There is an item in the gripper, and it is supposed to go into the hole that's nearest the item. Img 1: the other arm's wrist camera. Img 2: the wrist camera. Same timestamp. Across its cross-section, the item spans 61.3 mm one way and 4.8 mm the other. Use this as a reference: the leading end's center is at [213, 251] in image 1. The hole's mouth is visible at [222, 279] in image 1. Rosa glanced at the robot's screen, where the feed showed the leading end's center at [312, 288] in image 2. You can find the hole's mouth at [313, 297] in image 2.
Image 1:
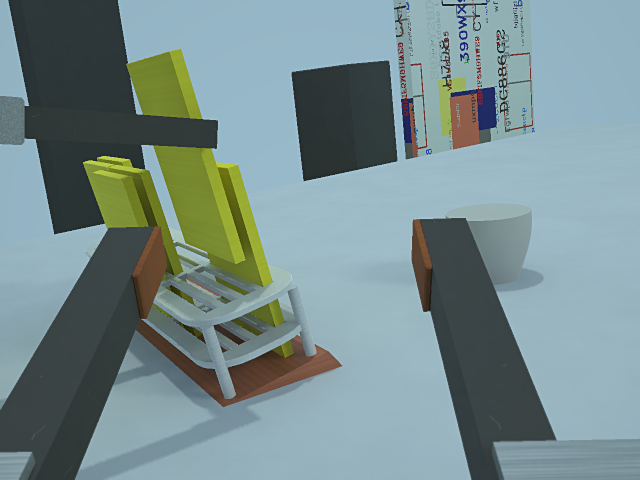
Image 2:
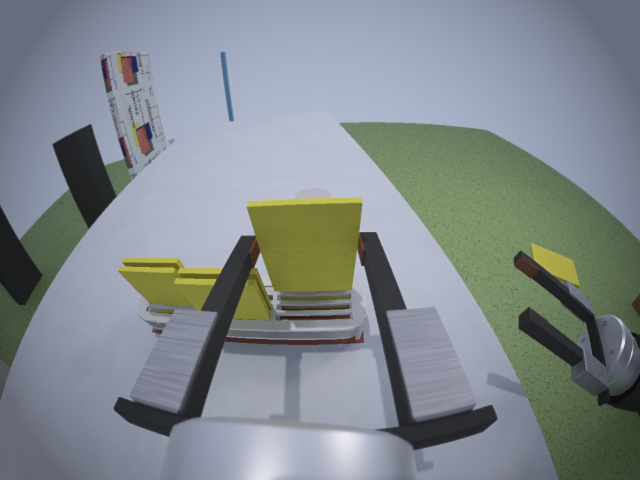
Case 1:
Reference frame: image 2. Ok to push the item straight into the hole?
Yes. It's lined up and straight, so push it straight in.
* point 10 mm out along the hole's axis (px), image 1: [215, 259]
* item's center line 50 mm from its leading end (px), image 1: [179, 146]
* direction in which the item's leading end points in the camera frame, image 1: [0.25, 0.92, 0.30]
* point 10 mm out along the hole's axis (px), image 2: [313, 291]
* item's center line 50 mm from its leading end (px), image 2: [308, 248]
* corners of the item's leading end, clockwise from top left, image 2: [274, 286], [351, 285], [351, 290], [274, 291]
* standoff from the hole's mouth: 14.1 mm
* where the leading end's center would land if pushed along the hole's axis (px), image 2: [313, 297]
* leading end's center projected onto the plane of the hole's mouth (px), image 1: [222, 279]
